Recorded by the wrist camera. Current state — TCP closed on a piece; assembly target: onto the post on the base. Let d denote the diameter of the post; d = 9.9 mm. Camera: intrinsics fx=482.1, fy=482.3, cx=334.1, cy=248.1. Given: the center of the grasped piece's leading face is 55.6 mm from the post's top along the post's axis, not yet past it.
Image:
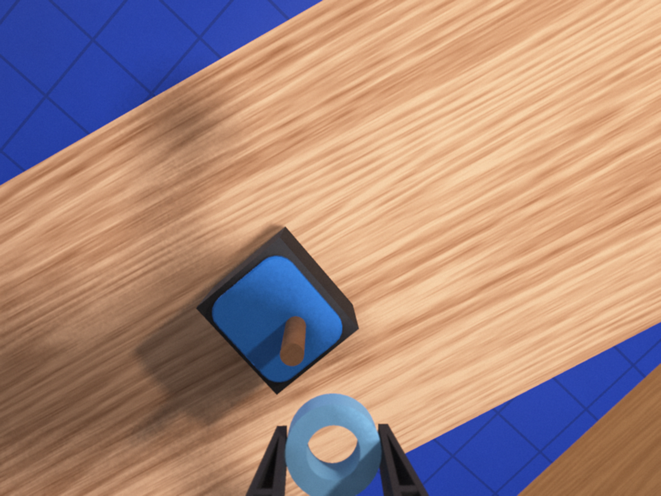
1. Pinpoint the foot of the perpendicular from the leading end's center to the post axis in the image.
(282, 428)
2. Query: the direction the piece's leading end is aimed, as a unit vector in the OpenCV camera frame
[-0.03, 0.02, 1.00]
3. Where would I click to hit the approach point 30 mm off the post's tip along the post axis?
(287, 388)
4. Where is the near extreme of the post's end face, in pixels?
(292, 343)
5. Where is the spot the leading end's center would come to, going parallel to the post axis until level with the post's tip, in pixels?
(328, 361)
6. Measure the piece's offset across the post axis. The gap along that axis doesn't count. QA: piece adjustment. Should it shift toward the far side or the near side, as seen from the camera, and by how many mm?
Near side, 3 mm
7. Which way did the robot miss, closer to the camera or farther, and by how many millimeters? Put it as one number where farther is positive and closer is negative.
+3 mm
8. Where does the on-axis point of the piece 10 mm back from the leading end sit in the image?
(333, 451)
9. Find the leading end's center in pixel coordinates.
(332, 437)
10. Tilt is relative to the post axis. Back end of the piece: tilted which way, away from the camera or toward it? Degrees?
Toward the camera, 11°
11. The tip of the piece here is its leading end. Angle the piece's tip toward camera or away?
toward
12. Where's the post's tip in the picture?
(292, 354)
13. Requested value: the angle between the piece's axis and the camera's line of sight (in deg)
20
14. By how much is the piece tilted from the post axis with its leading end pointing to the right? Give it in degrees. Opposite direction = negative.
1
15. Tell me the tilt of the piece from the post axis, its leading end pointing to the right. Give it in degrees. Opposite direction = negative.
1
